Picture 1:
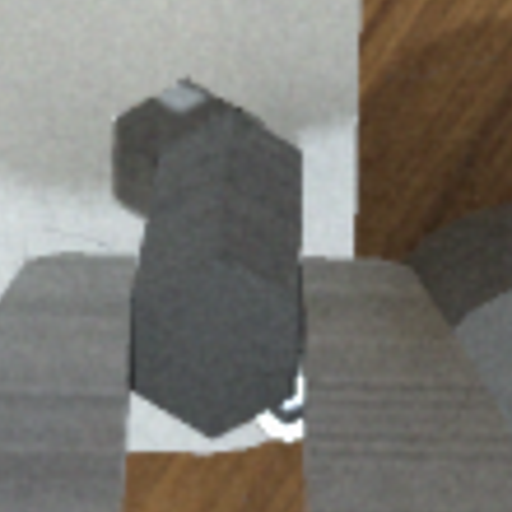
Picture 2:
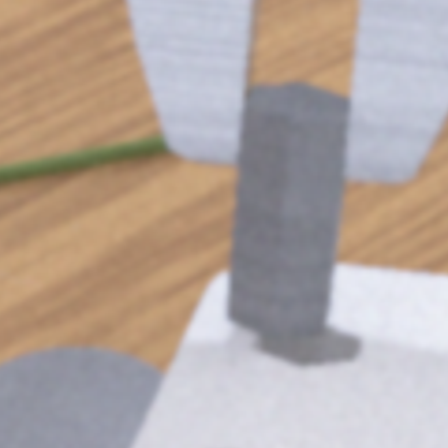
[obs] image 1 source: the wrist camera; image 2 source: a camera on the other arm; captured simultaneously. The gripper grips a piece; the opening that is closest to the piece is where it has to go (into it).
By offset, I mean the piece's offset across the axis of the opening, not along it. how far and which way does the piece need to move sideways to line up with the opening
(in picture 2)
3.9 mm right

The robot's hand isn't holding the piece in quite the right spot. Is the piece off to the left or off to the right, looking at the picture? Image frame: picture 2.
It's off to the left.

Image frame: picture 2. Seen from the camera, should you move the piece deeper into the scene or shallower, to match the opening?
Shallower

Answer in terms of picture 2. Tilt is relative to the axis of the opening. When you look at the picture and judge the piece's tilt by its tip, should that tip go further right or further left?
The tip should go further right.

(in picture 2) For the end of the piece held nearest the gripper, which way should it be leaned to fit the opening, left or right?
left
